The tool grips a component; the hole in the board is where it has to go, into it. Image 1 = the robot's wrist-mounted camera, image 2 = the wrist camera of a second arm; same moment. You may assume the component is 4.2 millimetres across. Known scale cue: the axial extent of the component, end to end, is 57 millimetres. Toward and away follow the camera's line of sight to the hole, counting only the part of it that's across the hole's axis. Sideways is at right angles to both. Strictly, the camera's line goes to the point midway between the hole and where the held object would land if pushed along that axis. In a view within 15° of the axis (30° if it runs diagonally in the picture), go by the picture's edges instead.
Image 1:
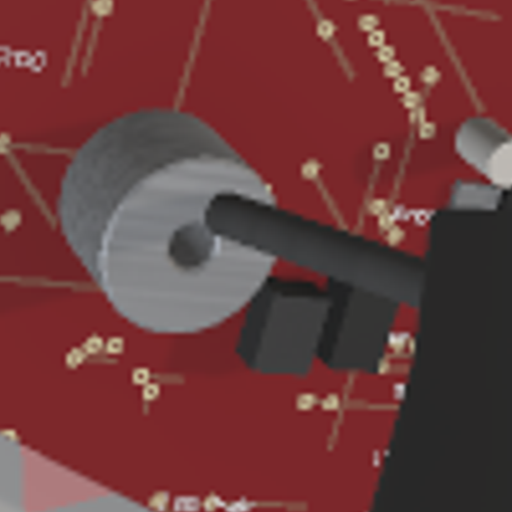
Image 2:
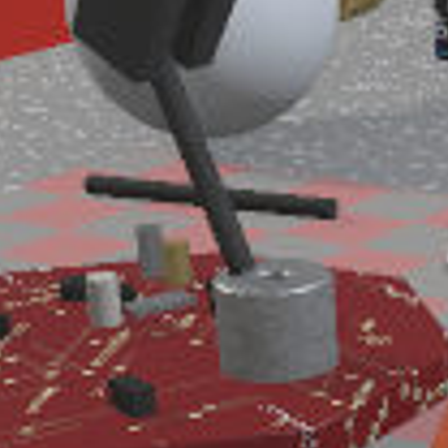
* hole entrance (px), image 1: (193, 247)
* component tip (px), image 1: (222, 213)
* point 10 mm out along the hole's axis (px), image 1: (231, 292)
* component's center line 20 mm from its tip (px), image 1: (374, 266)
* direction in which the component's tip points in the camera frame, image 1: [-0.75, -0.11, 0.65]
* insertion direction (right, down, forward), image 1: [-0.48, -0.22, 0.85]
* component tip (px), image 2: (243, 272)
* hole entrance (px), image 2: (272, 274)
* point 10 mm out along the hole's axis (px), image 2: (267, 208)
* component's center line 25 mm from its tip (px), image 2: (177, 108)
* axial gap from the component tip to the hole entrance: 0.9 mm
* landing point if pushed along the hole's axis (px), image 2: (244, 278)
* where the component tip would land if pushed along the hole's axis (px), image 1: (219, 209)
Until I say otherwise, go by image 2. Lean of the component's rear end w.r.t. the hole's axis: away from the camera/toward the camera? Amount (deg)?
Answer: away, 11°
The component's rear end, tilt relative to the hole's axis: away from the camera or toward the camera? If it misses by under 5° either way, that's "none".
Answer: away
